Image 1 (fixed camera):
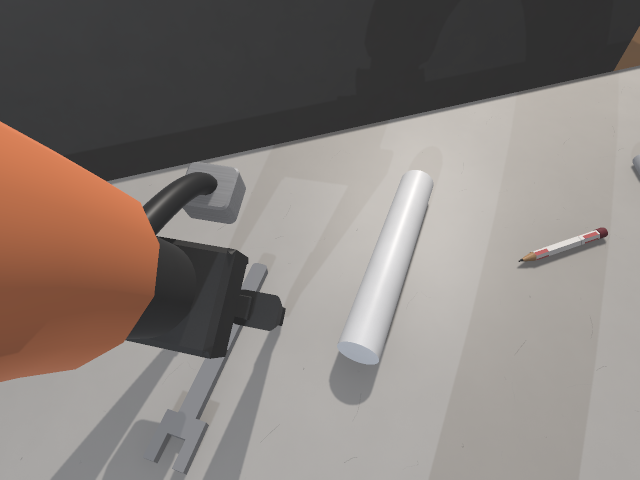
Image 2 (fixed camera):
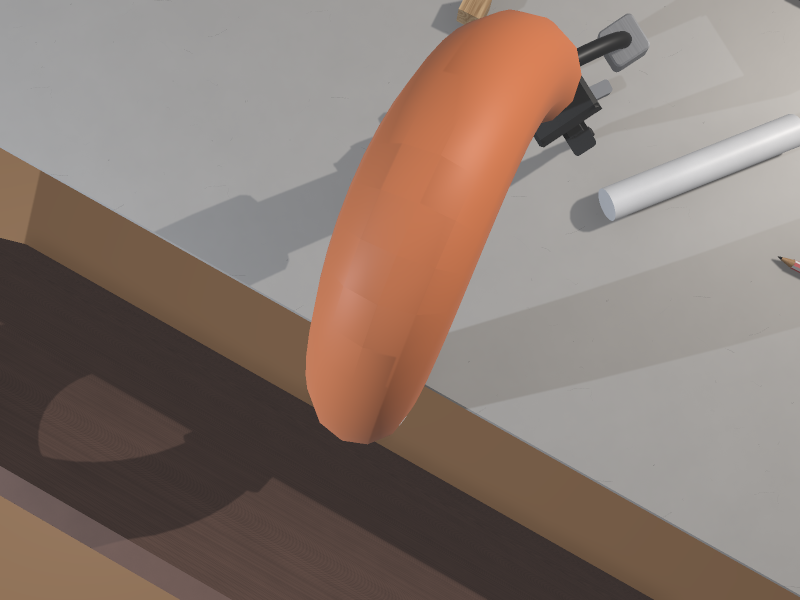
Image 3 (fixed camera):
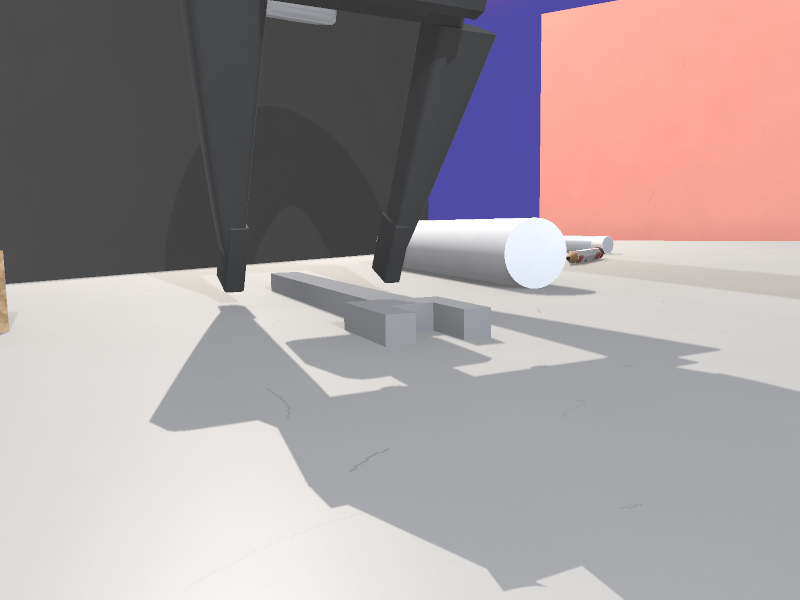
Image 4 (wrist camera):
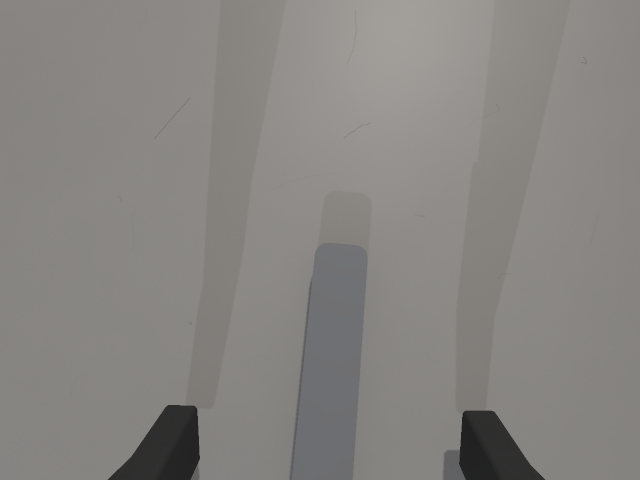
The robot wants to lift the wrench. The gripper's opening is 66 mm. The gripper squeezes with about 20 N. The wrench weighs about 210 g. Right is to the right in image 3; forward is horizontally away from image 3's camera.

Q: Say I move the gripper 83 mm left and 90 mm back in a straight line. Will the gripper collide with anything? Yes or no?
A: Yes
